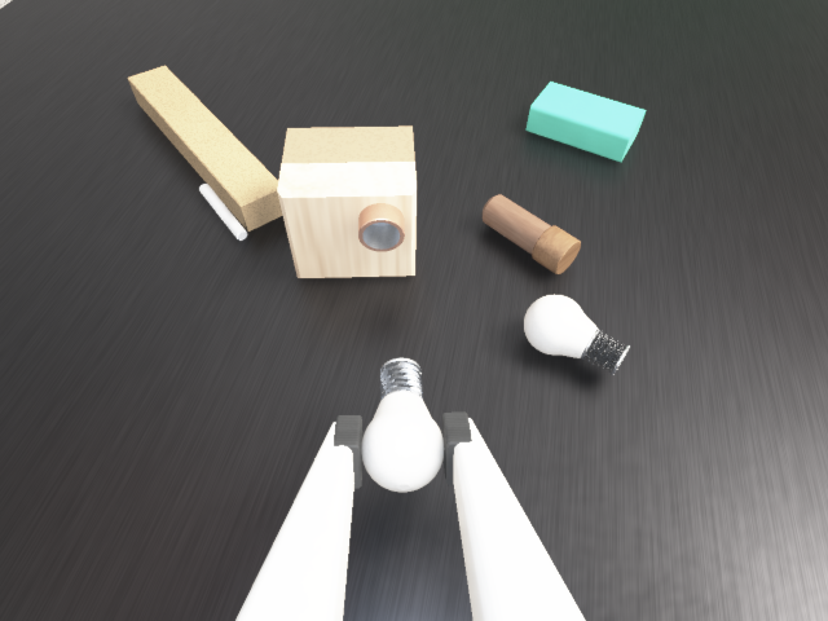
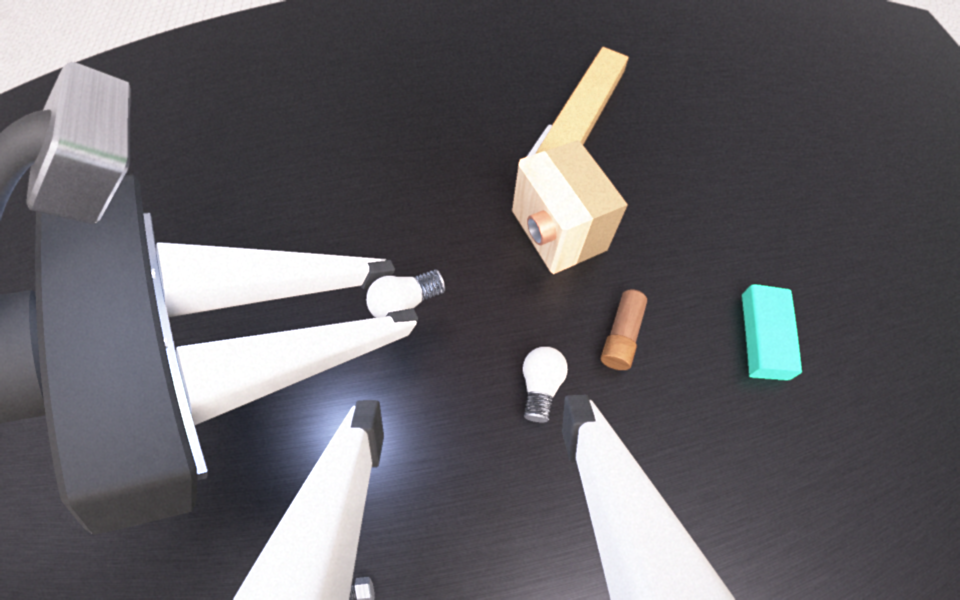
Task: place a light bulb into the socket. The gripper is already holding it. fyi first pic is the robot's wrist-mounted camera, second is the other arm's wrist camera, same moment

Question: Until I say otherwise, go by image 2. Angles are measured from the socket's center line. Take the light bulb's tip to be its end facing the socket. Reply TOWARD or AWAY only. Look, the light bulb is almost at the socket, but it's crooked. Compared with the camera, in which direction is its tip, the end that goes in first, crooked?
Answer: AWAY
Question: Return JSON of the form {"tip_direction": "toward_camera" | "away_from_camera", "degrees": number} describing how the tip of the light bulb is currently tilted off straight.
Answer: {"tip_direction": "away_from_camera", "degrees": 5}
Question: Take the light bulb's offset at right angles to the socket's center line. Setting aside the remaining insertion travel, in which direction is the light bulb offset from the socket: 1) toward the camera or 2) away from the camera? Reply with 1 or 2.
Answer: 1
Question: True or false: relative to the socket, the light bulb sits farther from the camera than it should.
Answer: False
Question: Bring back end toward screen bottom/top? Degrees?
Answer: Toward screen bottom, 3°
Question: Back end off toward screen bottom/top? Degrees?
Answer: Toward screen top, 3°
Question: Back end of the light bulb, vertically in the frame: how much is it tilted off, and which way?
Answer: 3°, up
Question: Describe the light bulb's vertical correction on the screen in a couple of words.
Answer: Move it up
